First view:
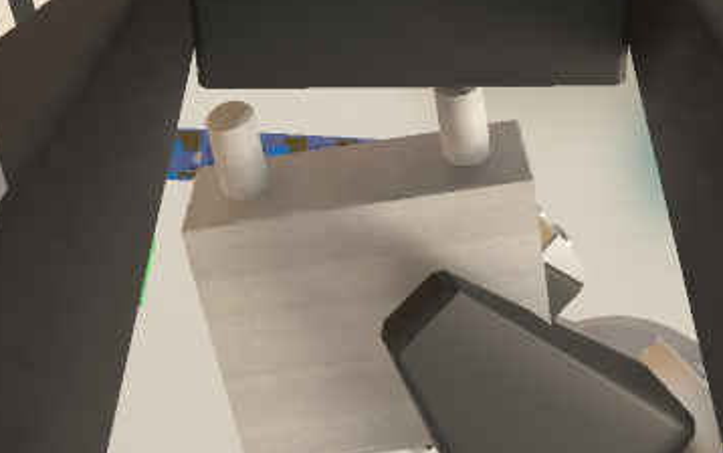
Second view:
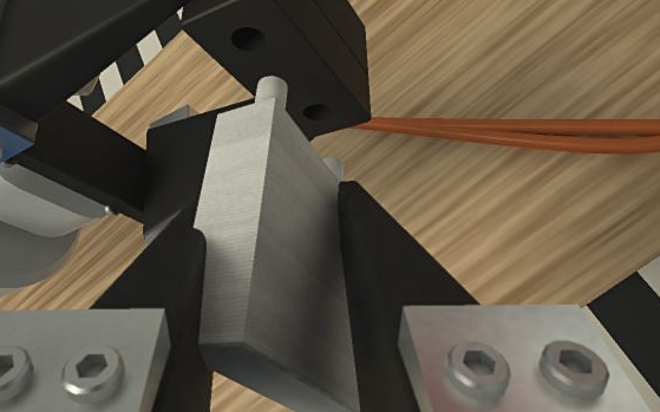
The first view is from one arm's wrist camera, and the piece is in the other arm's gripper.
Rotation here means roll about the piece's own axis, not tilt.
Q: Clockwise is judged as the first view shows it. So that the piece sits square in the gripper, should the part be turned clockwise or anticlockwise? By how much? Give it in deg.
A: 28° anticlockwise

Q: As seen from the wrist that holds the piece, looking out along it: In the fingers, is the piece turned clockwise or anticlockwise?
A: Anticlockwise

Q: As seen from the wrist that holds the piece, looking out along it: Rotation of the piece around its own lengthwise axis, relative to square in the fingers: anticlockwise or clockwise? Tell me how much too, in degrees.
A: 28° anticlockwise
